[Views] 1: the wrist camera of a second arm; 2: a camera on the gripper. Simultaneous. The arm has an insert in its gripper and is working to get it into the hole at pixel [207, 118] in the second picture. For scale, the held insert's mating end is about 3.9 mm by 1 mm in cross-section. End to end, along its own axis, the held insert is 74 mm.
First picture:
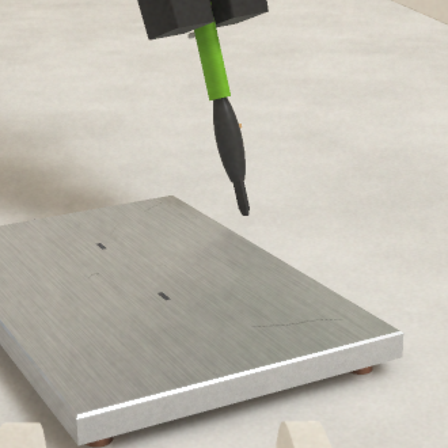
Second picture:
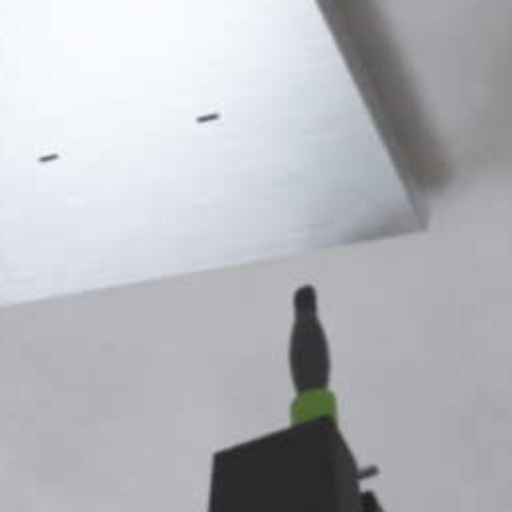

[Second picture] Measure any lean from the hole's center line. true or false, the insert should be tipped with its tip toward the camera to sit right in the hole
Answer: true

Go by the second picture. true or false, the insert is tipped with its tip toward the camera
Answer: false

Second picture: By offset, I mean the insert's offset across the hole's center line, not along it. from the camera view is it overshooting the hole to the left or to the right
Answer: to the right

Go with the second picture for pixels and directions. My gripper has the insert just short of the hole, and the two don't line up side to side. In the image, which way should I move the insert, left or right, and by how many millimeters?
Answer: Left, 24.6 mm

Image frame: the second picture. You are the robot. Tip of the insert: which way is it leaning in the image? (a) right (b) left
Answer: b

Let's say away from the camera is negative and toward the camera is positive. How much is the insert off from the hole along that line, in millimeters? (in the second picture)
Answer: -28.5 mm

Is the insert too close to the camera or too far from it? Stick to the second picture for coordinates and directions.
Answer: Too far

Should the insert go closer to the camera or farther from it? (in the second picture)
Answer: Closer
